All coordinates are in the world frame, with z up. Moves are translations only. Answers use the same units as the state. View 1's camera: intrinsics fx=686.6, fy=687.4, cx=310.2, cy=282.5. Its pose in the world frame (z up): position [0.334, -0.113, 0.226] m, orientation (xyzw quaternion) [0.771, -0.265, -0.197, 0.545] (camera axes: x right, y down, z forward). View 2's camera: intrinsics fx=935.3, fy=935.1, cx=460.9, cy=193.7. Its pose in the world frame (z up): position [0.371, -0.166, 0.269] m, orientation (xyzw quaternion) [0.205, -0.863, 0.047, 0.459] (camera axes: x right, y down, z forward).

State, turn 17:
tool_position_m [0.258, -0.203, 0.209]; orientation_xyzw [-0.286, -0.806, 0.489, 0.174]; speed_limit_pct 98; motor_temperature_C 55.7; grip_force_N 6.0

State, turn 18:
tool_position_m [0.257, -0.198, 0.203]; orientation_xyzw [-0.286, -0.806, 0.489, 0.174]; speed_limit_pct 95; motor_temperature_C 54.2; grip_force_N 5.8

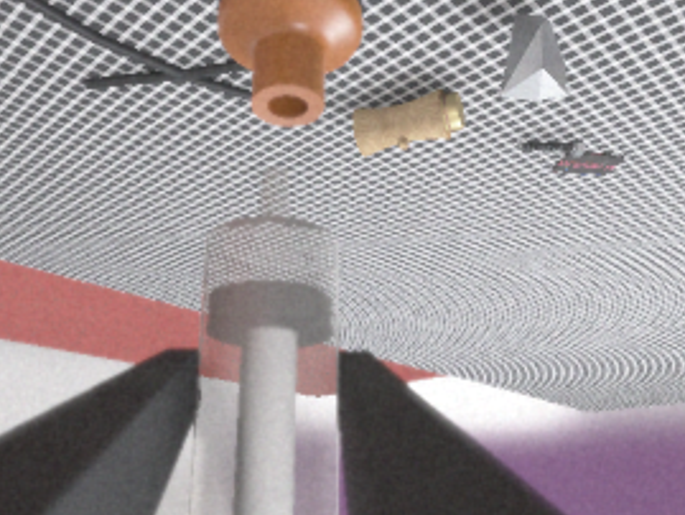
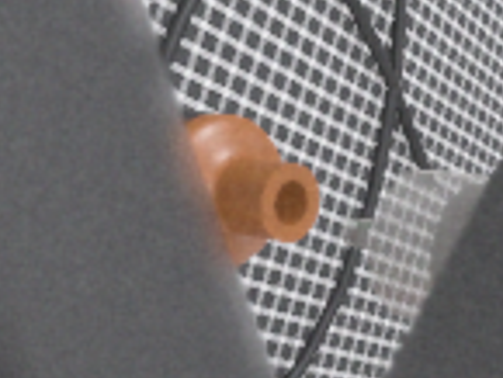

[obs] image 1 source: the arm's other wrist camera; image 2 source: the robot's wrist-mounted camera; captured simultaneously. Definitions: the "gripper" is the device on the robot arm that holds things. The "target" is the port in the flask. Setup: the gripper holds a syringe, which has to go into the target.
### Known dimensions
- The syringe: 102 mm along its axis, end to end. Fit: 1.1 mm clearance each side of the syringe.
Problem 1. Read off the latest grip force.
5.8 N
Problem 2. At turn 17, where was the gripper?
[0.258, -0.203, 0.209]
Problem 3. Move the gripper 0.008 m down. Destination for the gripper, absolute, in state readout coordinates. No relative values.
[0.257, -0.198, 0.195]
